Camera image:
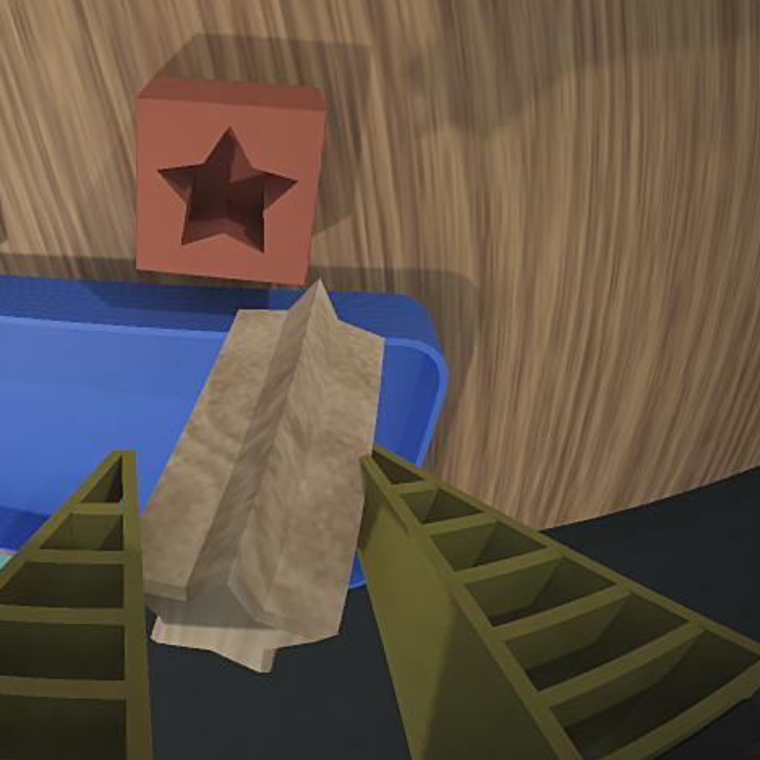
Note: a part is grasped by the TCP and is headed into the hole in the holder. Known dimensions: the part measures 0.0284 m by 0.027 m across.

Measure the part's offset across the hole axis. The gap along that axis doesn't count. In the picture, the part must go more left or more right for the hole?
More left
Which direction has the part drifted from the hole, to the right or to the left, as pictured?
It has drifted to the right.
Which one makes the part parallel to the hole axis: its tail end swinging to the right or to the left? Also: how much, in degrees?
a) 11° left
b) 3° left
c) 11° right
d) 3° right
c
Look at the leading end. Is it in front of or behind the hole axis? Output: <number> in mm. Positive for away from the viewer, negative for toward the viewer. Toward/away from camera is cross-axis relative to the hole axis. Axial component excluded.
+10.0
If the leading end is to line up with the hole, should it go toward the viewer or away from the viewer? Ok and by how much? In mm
Toward, 10.0 mm
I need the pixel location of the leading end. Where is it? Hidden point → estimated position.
[308, 339]
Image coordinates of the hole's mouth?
[225, 196]
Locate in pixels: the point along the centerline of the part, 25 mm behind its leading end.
[283, 429]
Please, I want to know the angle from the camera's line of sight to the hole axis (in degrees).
24°
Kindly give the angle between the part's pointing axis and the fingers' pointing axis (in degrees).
25°
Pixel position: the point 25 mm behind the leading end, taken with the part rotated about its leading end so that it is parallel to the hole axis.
[312, 430]
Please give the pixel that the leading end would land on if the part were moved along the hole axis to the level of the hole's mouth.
[301, 235]
